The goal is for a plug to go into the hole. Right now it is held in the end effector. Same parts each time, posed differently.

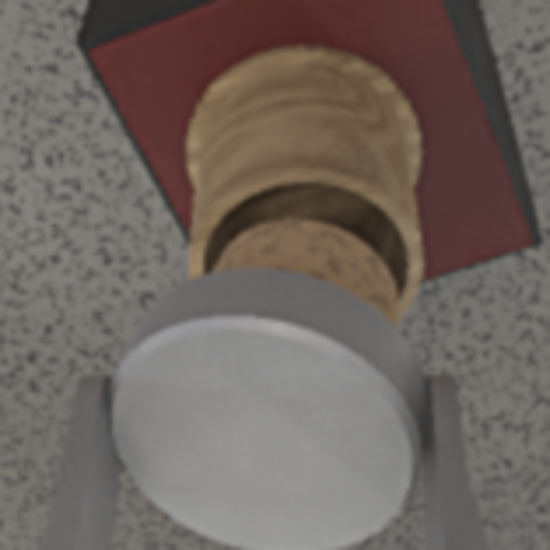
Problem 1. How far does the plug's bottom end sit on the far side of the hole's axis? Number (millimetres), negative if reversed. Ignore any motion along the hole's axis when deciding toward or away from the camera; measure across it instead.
0.1

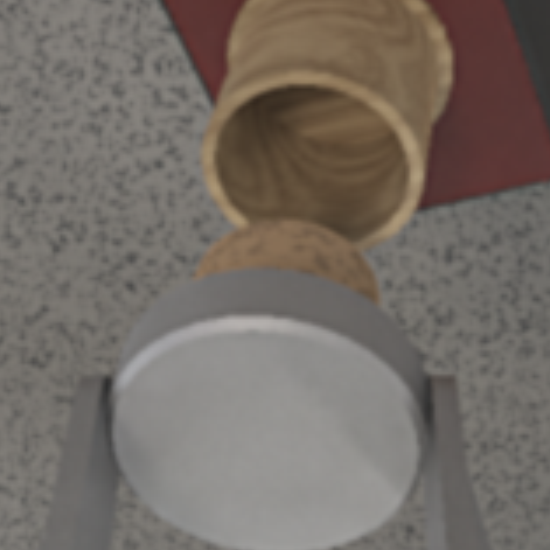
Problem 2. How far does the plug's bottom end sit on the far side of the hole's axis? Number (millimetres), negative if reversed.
5.7

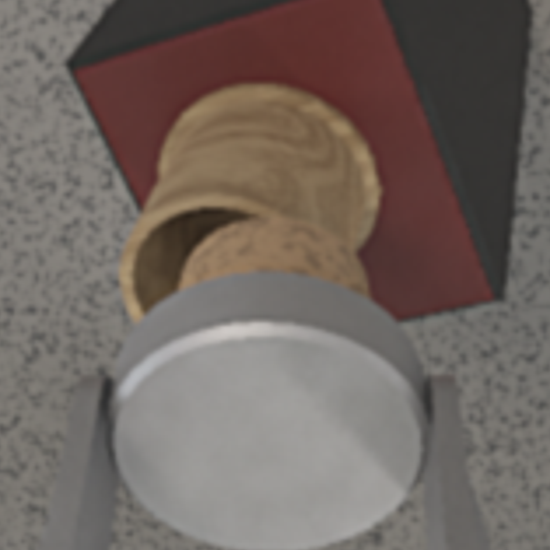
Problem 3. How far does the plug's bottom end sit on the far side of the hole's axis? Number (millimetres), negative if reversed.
-10.5

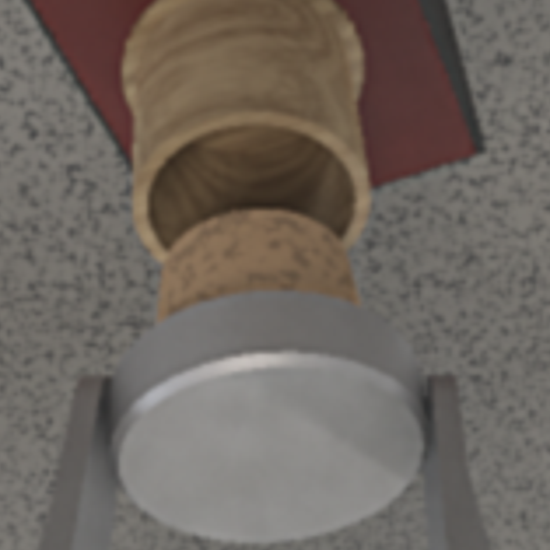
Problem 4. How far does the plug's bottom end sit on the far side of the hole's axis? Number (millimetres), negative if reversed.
3.9

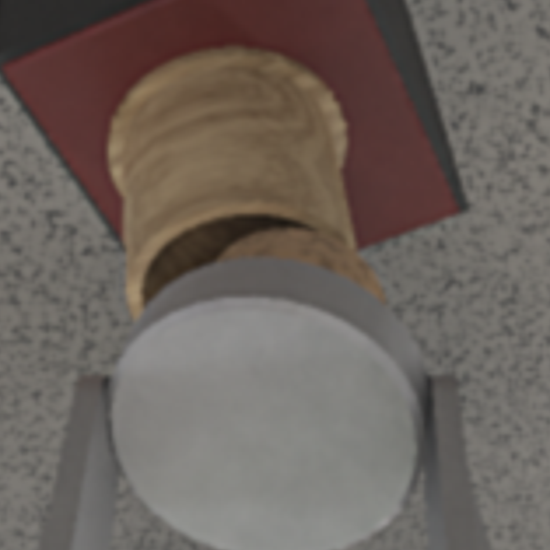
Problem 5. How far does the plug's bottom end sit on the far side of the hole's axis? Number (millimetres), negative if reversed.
0.4

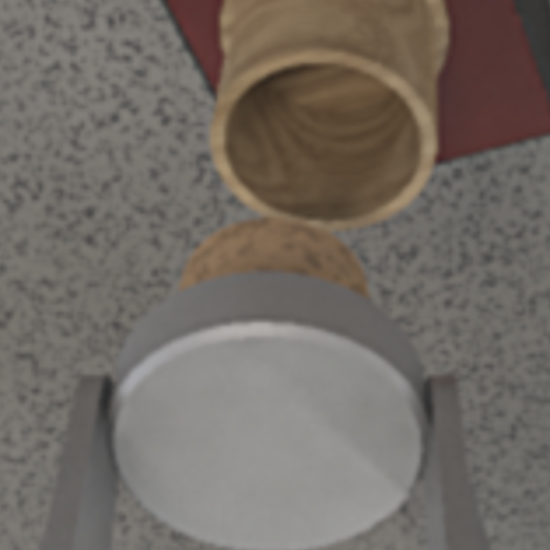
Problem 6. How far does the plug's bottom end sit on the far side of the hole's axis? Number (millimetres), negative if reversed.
7.8

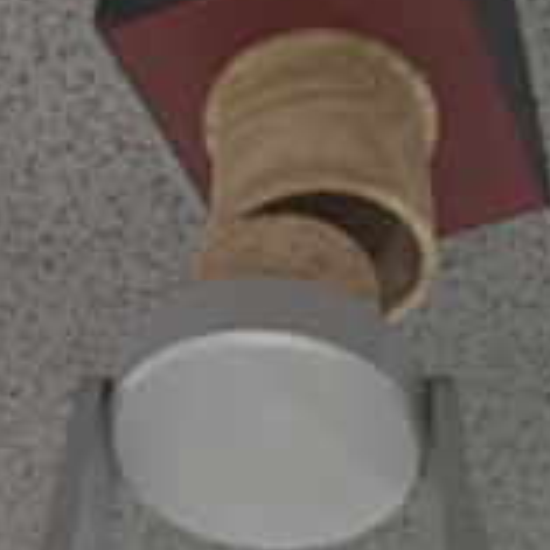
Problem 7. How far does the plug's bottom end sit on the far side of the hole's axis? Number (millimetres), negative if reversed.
-4.8
